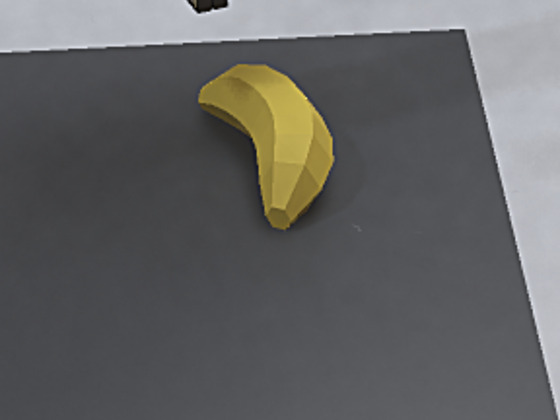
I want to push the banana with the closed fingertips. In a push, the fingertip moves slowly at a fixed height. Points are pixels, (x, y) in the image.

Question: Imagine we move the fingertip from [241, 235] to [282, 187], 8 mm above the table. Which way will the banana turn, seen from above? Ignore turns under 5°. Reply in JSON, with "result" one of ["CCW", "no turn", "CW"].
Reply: {"result": "CCW"}
